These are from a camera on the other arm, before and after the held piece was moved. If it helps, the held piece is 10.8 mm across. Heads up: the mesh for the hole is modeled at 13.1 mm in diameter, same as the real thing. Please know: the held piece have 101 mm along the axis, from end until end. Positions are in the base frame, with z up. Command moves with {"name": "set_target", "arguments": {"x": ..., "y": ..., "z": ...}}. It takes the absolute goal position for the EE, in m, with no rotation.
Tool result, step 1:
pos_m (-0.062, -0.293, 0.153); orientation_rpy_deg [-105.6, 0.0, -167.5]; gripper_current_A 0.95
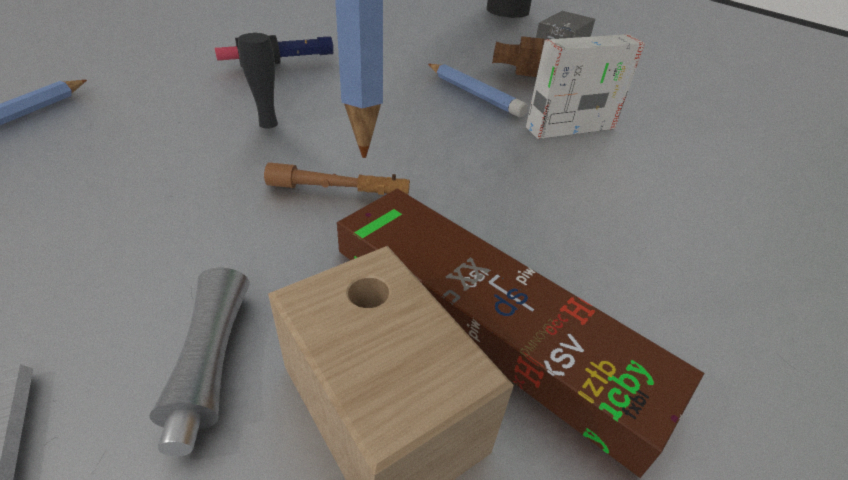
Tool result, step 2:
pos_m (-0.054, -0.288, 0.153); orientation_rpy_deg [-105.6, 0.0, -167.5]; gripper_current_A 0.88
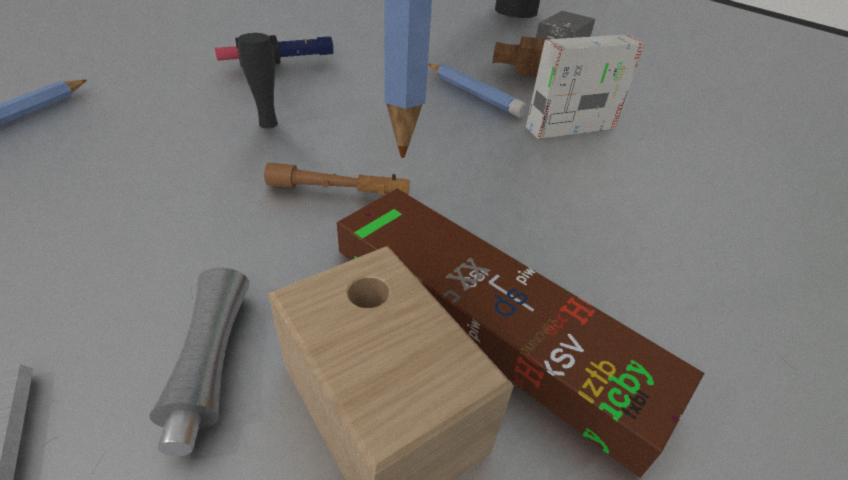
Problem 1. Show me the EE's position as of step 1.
(-0.062, -0.293, 0.153)

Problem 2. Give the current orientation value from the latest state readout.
[-105.6, 0.0, -167.5]
